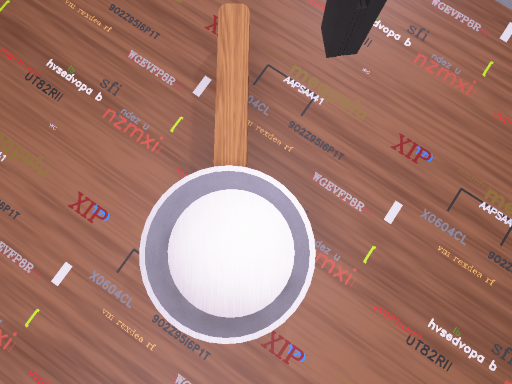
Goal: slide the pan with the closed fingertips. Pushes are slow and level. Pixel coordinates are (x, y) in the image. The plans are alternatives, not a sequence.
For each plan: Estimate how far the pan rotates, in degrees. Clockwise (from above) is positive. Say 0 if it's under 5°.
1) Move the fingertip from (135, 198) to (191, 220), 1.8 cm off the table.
0
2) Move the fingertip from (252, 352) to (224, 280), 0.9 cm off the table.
7
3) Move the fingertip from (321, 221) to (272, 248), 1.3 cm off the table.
18
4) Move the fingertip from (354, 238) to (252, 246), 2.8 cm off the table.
8
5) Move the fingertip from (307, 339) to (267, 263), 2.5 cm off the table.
-6
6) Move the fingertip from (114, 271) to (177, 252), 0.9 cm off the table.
0
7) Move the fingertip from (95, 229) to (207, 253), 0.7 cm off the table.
-20
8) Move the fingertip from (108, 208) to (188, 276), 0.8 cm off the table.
-34
